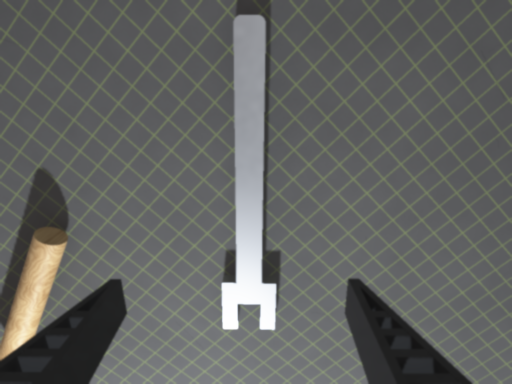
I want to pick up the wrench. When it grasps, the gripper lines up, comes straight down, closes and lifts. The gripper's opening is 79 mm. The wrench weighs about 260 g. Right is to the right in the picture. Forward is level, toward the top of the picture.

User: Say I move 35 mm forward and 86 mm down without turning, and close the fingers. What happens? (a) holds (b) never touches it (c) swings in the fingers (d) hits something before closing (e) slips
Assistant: a

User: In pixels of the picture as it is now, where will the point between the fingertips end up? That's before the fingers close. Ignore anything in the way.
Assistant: (245, 149)

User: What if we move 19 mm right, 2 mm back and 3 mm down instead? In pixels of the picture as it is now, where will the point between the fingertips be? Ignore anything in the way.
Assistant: (285, 295)

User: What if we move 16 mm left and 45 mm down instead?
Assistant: (210, 236)

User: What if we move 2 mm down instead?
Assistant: (235, 292)

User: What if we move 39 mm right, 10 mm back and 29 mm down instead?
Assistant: (327, 275)
